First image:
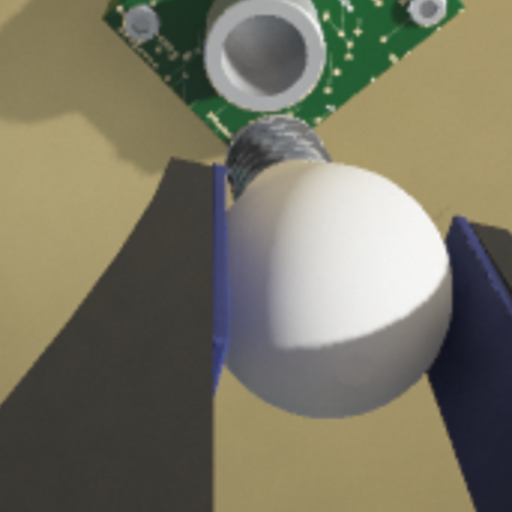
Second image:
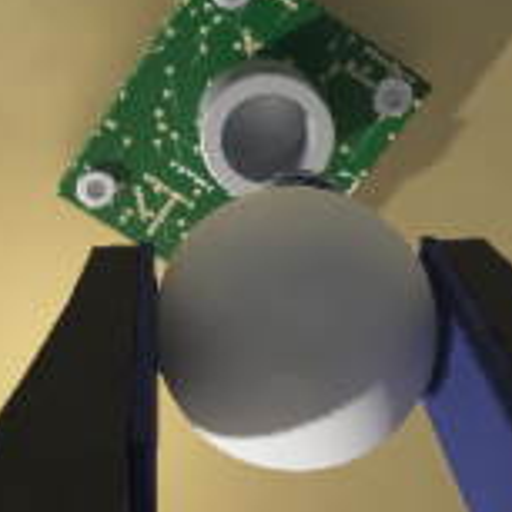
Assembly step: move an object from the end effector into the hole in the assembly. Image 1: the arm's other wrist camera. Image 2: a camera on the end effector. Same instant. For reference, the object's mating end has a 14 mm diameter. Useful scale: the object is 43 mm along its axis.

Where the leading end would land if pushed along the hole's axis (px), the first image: x=265, y=55
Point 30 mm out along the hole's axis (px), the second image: x=289, y=193
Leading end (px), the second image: x=299, y=222
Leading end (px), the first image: x=273, y=158
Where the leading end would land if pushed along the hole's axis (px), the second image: x=267, y=140
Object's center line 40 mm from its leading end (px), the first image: x=347, y=347
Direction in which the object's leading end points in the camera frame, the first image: [-0.13, -0.44, 0.89]
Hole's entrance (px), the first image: x=264, y=56
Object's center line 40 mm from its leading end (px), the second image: x=289, y=373
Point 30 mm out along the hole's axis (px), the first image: x=270, y=124
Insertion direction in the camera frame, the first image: [0.01, -0.42, 0.91]
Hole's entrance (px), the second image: x=267, y=139
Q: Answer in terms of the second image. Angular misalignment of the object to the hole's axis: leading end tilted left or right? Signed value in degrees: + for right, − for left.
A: 8
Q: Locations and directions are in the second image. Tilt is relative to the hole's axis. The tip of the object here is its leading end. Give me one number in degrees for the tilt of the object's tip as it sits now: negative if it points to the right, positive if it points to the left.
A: -8°
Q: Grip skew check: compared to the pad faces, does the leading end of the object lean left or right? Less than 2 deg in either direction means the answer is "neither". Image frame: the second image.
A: Right
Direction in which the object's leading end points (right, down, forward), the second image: [0.13, -0.29, 0.95]
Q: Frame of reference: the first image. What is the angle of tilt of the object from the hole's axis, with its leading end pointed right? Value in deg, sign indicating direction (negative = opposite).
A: -8
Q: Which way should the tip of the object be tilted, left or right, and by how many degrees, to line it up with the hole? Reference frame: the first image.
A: Right, 8 degrees
